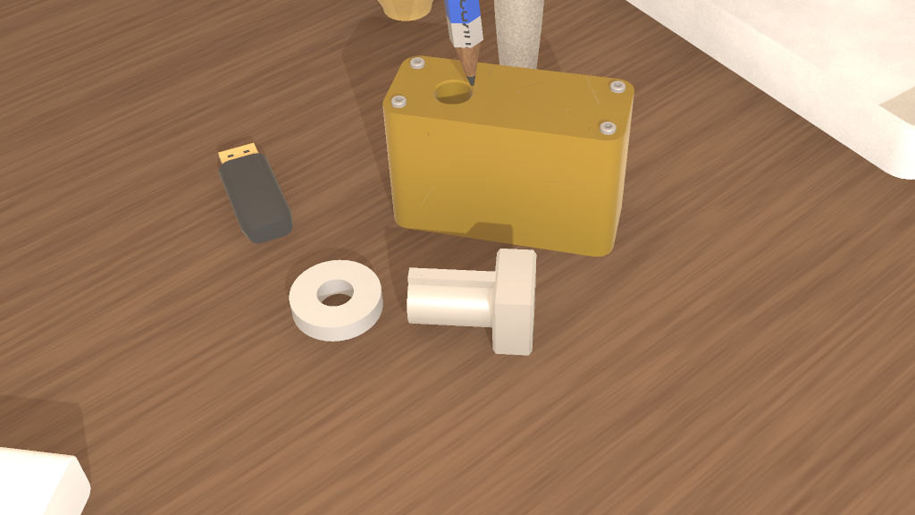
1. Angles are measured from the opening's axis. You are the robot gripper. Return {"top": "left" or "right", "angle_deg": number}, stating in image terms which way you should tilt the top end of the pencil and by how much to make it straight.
{"top": "right", "angle_deg": 5}
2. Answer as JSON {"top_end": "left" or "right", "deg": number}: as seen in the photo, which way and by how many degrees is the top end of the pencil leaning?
{"top_end": "left", "deg": 5}
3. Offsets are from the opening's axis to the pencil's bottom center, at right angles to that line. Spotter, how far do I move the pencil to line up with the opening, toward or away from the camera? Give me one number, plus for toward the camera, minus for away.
-2.3 mm
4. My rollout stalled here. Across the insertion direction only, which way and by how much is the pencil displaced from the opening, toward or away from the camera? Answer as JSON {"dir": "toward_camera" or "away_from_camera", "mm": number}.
{"dir": "toward_camera", "mm": 2.3}
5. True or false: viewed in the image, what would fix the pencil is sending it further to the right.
False
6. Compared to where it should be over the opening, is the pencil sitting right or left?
right
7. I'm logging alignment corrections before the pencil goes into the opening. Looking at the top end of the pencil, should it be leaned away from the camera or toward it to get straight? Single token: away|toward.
toward
